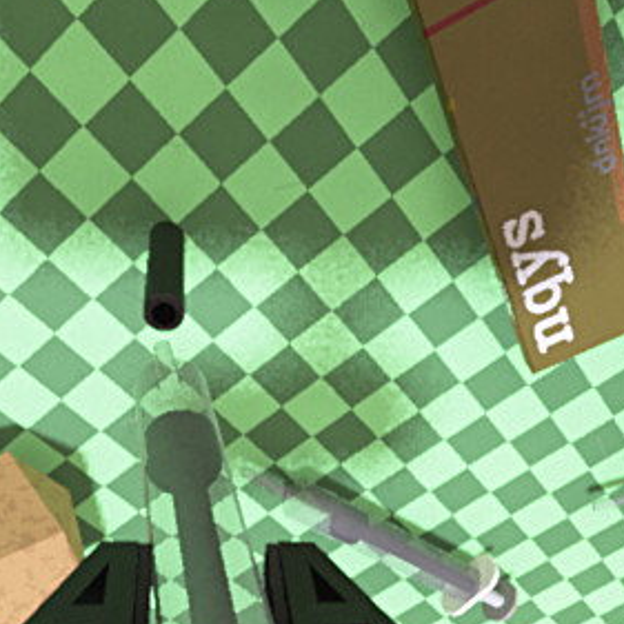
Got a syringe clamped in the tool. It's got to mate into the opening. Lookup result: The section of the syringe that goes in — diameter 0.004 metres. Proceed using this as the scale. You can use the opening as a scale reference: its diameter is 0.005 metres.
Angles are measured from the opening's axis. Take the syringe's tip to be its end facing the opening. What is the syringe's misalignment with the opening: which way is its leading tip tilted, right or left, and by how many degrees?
Left, 5 degrees
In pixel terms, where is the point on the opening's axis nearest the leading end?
[163, 337]
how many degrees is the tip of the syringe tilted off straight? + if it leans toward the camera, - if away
-7°
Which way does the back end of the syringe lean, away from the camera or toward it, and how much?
Toward the camera, 7 degrees.
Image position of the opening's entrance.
[164, 314]
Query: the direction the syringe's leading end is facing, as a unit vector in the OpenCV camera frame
[-0.20, -0.54, 0.82]
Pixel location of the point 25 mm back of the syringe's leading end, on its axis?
[174, 411]
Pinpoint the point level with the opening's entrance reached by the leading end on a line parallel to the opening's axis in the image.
[163, 324]
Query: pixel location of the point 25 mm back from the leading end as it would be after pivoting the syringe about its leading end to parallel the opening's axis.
[159, 427]
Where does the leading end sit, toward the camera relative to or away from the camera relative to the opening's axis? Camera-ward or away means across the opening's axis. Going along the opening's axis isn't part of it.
away
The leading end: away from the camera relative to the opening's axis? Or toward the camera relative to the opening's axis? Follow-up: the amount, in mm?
away, 2.2 mm
